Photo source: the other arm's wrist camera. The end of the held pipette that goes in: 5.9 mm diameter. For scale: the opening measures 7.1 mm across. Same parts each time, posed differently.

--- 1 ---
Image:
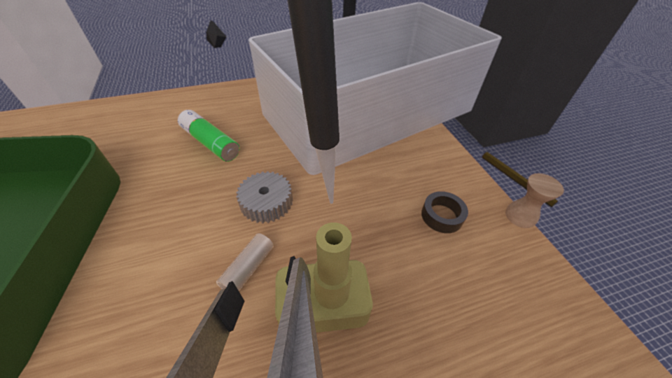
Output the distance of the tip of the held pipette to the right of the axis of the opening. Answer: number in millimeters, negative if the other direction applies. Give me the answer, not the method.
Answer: -1.2
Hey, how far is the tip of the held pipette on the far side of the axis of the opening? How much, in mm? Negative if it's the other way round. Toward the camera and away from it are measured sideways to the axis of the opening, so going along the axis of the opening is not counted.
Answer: -0.3

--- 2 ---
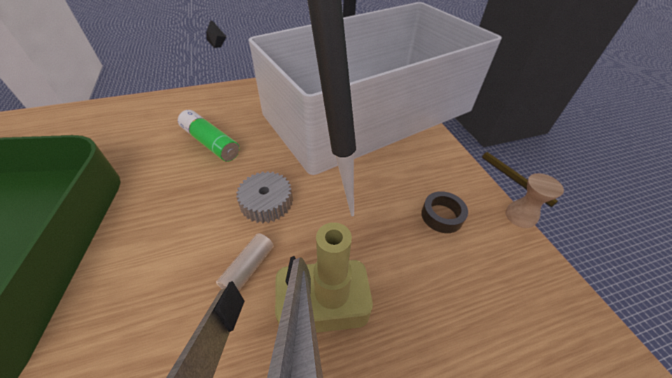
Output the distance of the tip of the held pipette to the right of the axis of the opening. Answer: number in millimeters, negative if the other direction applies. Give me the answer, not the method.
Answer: 6.5
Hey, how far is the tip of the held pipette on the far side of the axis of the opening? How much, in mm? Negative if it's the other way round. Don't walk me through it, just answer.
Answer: 3.5

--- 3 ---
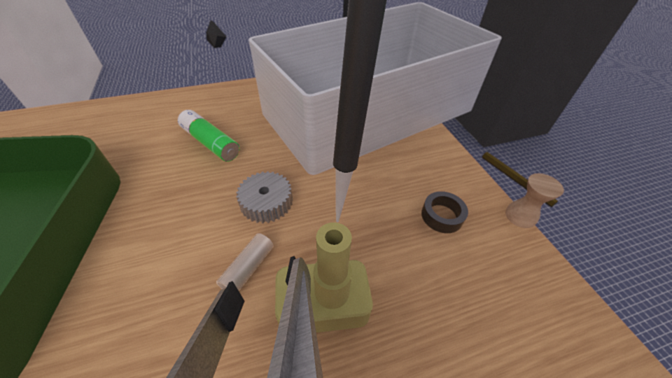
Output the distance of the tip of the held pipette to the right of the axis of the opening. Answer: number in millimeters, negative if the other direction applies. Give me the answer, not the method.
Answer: 1.1
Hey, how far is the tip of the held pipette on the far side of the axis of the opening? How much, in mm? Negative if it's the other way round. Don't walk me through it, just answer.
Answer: 3.0

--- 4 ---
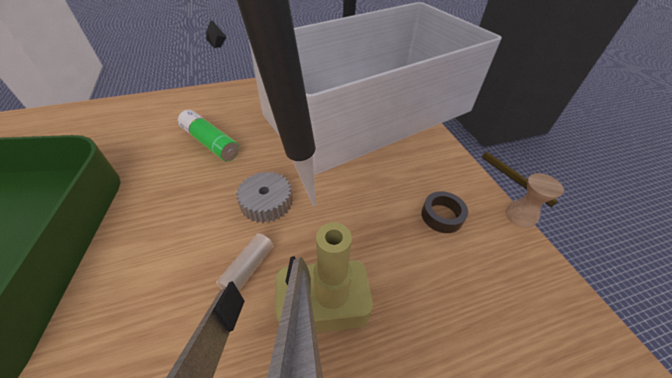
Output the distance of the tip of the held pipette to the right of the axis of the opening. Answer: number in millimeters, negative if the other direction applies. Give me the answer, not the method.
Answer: -7.0
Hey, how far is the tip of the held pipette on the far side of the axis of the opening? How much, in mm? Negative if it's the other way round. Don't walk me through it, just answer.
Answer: -1.7

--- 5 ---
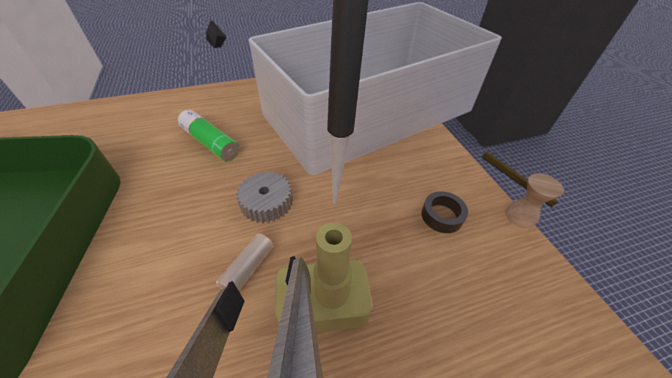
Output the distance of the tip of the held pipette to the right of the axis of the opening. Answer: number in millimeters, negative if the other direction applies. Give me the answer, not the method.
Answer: -0.1
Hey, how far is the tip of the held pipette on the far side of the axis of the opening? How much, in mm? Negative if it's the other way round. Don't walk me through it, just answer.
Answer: 2.3

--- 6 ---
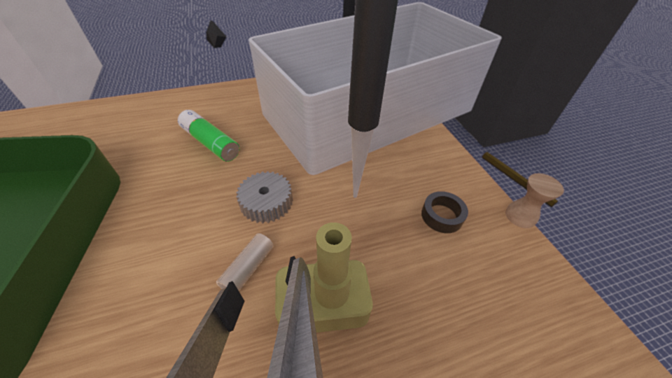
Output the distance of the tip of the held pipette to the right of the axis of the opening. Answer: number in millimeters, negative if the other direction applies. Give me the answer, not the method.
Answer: 6.4
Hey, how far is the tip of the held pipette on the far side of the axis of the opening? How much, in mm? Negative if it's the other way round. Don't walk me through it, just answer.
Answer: -1.5
